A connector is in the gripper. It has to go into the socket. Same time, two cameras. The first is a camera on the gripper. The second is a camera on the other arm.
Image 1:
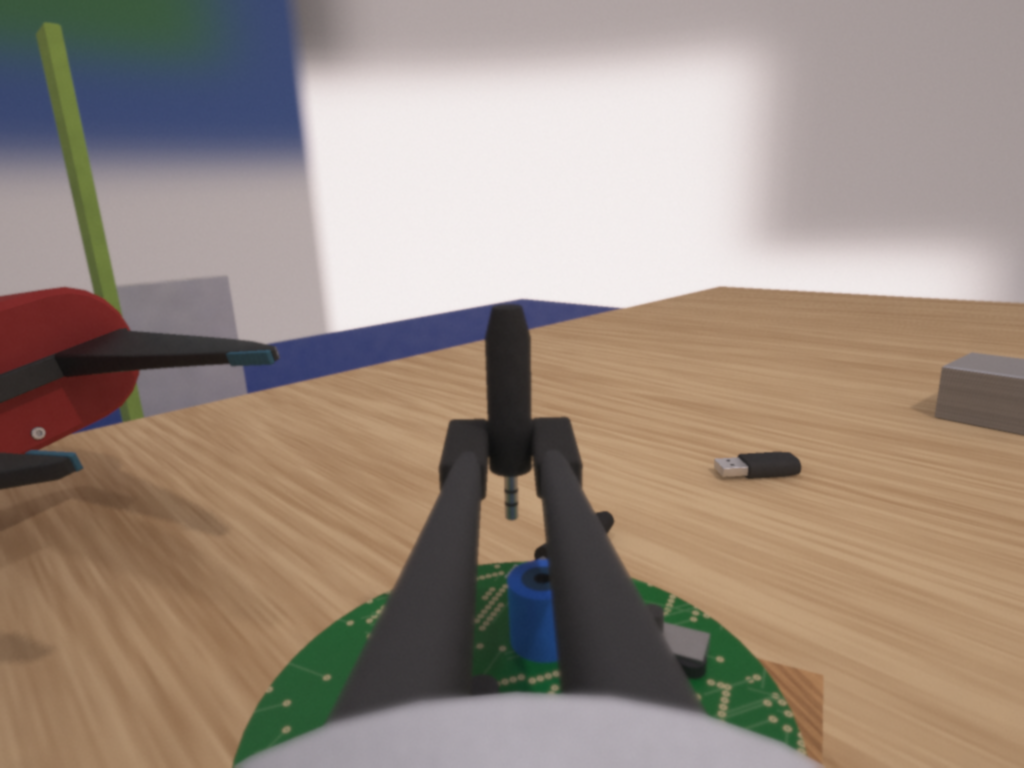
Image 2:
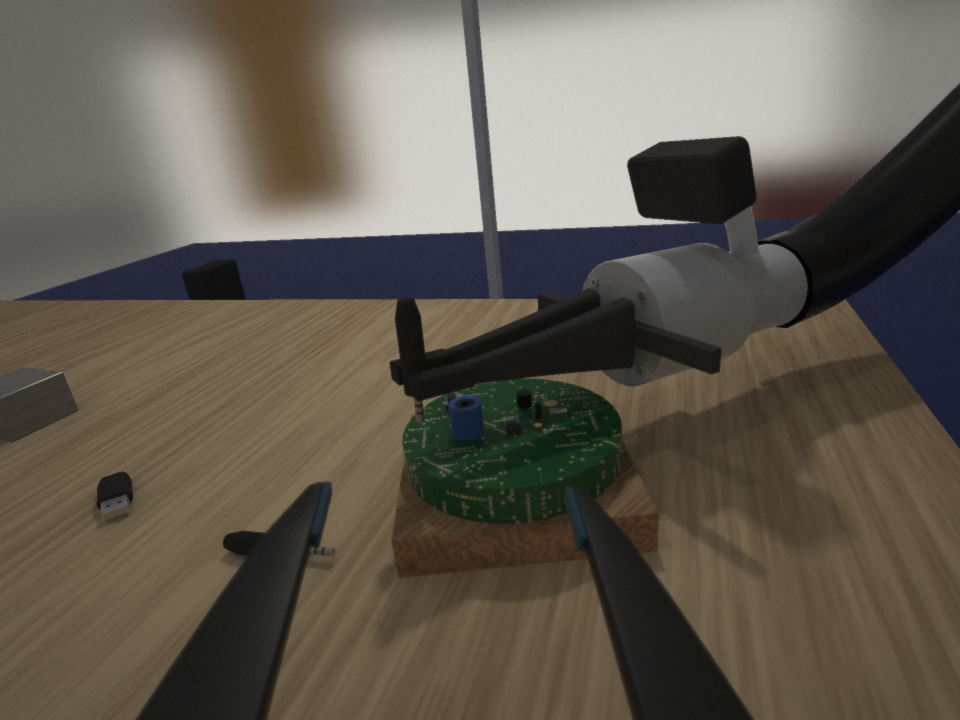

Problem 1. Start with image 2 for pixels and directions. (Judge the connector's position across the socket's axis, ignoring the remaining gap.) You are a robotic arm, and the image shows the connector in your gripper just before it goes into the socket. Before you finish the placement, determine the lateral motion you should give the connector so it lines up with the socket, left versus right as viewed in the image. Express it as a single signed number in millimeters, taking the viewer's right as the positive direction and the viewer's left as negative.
+20.3 mm

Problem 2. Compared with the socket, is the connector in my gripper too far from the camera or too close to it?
It's too close to the camera.

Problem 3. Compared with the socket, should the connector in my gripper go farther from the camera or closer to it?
It should go farther from the camera.

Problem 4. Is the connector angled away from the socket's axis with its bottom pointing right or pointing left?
Left

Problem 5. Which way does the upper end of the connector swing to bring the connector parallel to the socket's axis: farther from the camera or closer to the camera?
Closer
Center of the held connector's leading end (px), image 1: [511, 518]
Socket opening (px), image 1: [542, 578]
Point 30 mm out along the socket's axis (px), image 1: [538, 446]
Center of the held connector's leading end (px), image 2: [420, 421]
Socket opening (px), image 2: [464, 403]
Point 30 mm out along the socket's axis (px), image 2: [457, 341]
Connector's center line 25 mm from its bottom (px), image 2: [413, 367]
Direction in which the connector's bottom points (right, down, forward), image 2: [0.07, 0.93, 0.36]
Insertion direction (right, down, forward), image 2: [0.10, 0.91, 0.40]
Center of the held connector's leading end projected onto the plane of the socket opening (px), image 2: [421, 425]
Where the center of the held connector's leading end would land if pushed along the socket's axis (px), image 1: [512, 524]
